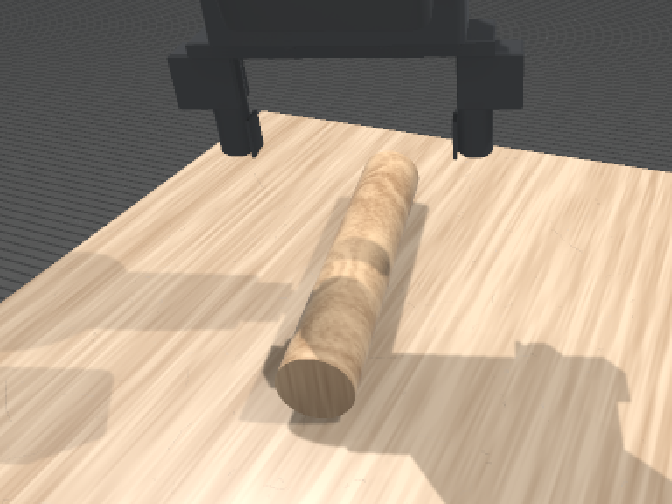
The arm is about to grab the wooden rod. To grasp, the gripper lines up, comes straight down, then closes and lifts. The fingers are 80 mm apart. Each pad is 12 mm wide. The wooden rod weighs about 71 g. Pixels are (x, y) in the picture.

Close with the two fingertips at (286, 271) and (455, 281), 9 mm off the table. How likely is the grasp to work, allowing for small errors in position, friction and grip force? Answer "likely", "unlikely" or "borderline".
likely
